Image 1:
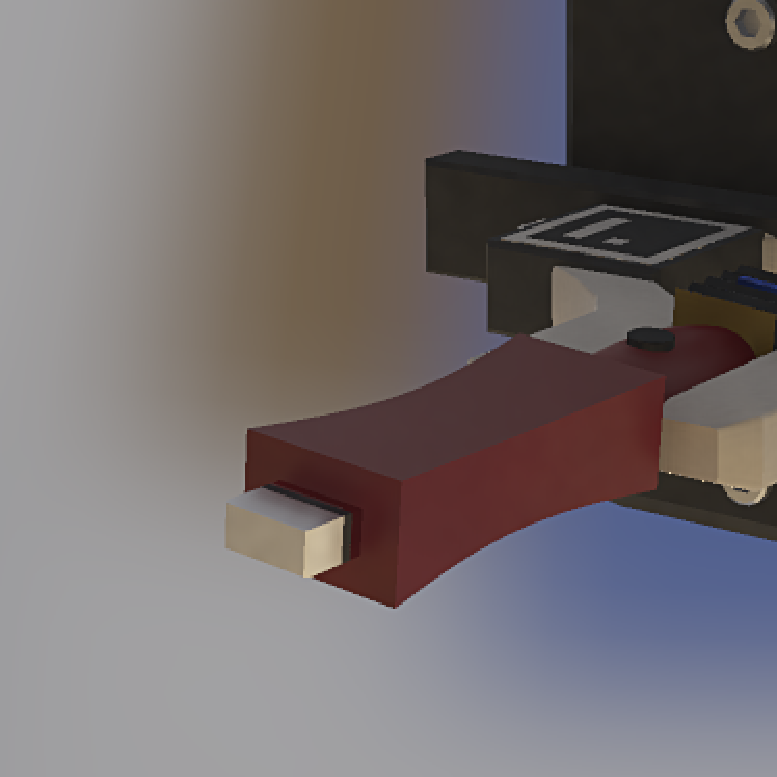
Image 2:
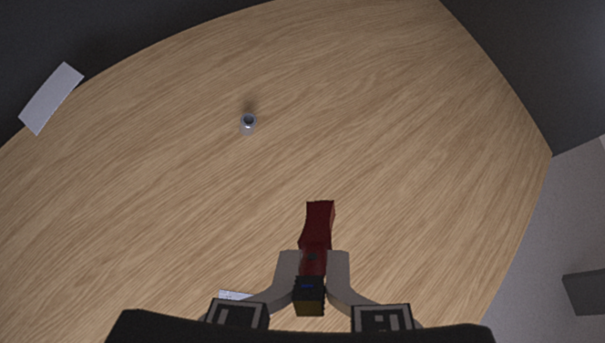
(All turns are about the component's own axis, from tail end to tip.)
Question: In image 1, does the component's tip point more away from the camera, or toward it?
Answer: toward

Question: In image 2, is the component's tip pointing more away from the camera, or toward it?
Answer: away

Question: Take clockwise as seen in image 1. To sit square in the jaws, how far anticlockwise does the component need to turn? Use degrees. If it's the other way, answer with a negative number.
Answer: 4

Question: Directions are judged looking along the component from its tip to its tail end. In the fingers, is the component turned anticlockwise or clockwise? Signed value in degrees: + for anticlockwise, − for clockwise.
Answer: -4

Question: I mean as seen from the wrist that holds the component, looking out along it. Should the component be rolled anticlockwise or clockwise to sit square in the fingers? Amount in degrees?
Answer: clockwise, 4°
